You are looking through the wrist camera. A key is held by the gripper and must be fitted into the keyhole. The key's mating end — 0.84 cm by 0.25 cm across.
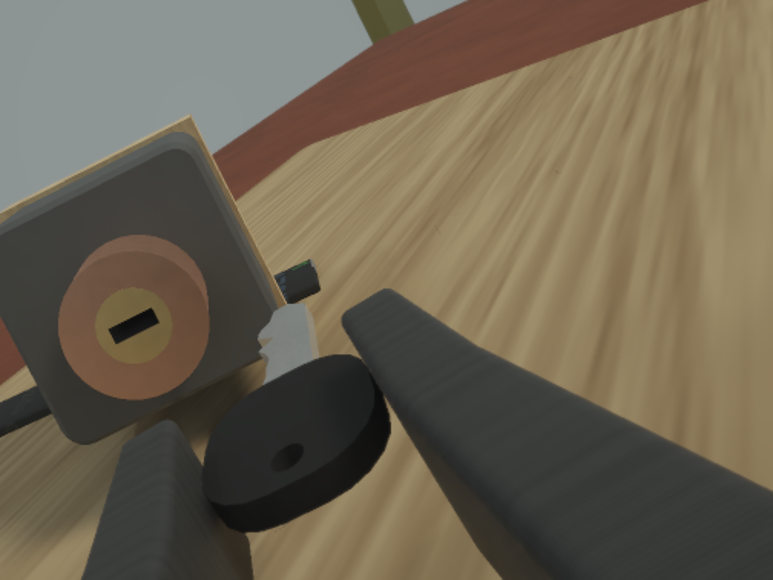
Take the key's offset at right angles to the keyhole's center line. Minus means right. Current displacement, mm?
-26.0 mm

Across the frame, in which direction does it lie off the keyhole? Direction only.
right

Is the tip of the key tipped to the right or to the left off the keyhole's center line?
Right

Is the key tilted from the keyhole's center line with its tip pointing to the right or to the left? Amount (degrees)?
6° right

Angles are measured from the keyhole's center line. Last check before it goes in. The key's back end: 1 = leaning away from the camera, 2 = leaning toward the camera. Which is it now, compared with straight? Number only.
1

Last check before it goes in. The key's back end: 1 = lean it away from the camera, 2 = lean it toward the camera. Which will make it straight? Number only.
2

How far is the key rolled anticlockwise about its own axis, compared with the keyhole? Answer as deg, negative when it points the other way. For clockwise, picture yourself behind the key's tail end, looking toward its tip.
4

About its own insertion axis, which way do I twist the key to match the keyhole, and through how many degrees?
Clockwise, through 4 degrees.

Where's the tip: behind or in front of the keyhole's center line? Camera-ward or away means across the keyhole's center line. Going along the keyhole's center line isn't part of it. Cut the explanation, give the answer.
In front

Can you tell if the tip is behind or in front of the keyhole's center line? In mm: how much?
7.0 mm in front
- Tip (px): (284, 314)
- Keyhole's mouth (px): (133, 325)
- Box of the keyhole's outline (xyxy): [107, 307, 159, 344]
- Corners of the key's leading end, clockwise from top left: (273, 311), (287, 304), (295, 317), (281, 324)
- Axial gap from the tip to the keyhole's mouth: 18.9 mm
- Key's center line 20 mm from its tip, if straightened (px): (304, 363)
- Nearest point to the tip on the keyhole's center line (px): (124, 366)
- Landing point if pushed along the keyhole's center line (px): (271, 281)
